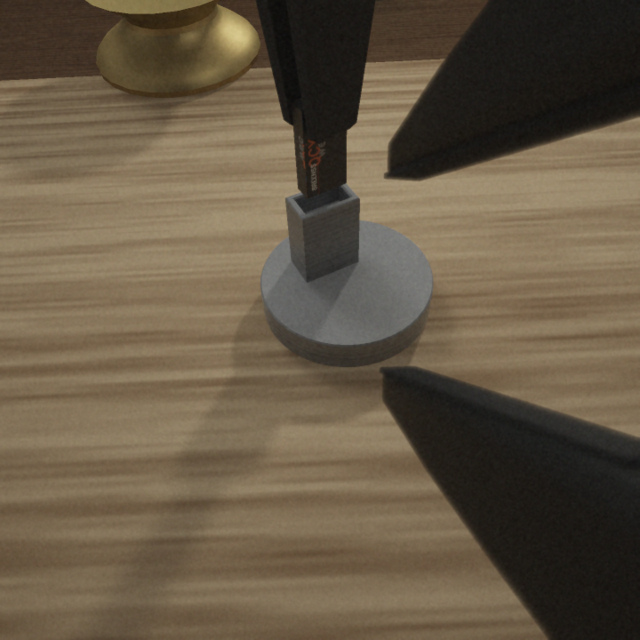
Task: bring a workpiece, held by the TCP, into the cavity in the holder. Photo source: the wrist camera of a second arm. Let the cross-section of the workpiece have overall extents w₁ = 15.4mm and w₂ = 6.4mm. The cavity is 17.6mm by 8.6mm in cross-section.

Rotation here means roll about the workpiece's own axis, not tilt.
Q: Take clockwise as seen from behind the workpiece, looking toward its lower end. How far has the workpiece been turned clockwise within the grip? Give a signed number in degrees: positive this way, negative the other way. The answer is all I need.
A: 9
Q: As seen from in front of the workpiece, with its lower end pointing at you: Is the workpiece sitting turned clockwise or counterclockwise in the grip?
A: Counterclockwise
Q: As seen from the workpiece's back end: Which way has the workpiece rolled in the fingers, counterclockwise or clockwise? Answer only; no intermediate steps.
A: Clockwise
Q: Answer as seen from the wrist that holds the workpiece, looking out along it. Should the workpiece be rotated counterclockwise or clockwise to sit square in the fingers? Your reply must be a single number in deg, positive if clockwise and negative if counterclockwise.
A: -9
